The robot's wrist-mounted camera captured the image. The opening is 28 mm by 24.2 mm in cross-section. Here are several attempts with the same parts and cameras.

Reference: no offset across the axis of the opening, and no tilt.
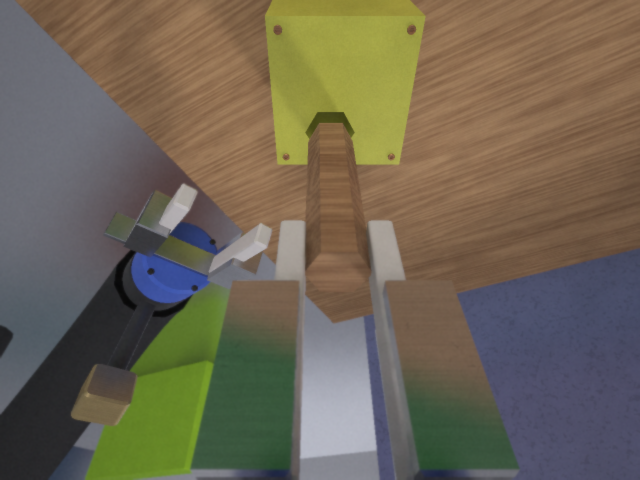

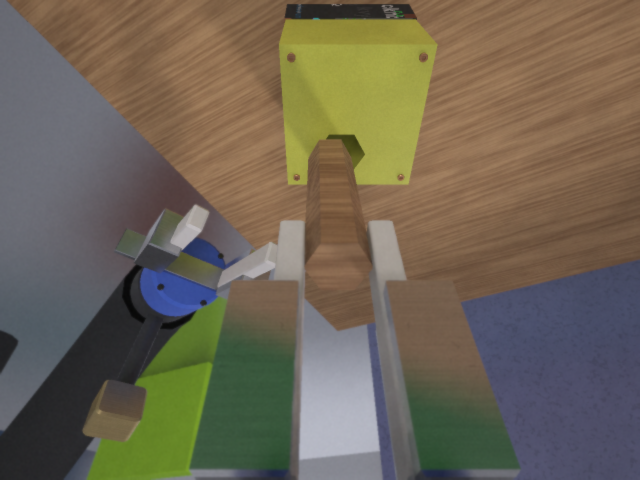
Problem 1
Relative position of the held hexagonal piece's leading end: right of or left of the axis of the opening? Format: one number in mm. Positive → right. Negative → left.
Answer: -6.2
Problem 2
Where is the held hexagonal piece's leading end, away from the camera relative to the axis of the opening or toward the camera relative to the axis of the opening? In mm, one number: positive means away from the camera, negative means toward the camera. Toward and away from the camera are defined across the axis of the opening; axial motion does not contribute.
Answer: -0.8
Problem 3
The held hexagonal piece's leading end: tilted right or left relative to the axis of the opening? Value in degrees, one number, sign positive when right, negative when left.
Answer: -1
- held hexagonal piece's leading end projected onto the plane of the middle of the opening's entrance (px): [329, 154]

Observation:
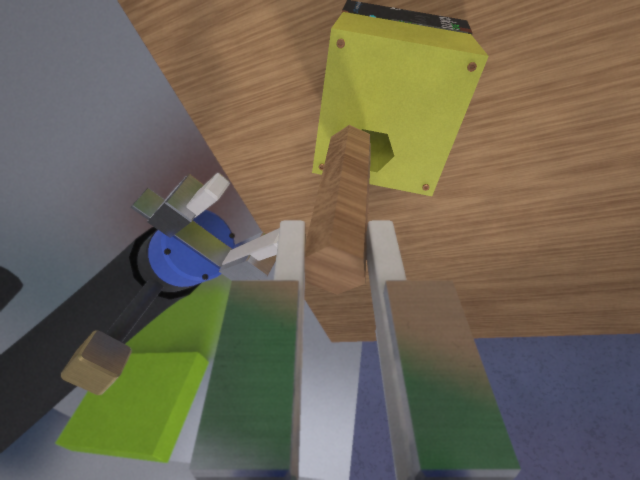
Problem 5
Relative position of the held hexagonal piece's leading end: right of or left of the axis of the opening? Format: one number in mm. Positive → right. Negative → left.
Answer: -10.9
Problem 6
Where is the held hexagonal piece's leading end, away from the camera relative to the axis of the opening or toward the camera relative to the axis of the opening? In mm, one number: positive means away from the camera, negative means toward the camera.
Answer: -4.7
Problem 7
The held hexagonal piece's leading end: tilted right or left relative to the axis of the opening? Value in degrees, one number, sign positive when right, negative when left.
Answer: -2
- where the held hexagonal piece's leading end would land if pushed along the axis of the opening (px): [351, 141]

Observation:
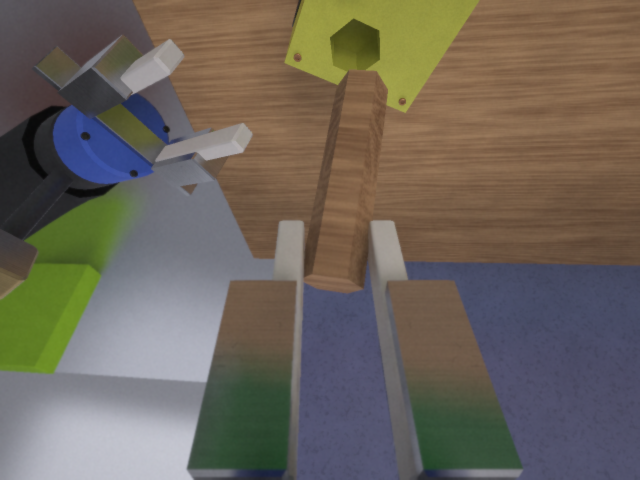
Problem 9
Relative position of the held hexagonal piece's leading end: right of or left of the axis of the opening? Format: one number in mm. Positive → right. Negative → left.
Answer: 2.3
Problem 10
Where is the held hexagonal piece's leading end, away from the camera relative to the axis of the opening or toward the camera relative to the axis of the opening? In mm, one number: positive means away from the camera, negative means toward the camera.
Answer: 6.6
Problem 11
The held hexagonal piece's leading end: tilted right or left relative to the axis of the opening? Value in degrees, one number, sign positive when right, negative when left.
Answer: 9
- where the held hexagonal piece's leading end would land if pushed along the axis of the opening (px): [360, 61]
